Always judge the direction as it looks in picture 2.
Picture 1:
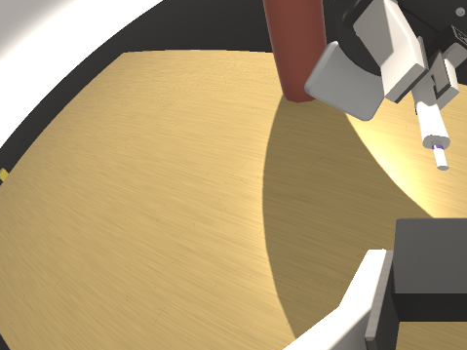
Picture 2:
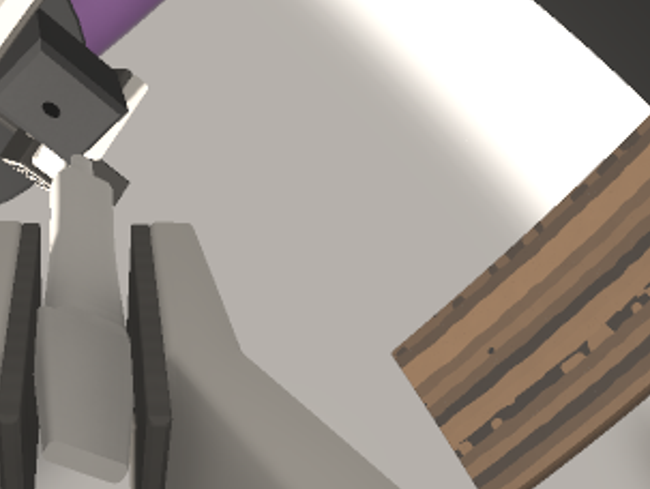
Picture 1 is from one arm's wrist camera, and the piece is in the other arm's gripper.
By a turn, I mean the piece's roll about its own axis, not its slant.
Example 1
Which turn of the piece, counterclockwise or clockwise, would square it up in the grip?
Counterclockwise
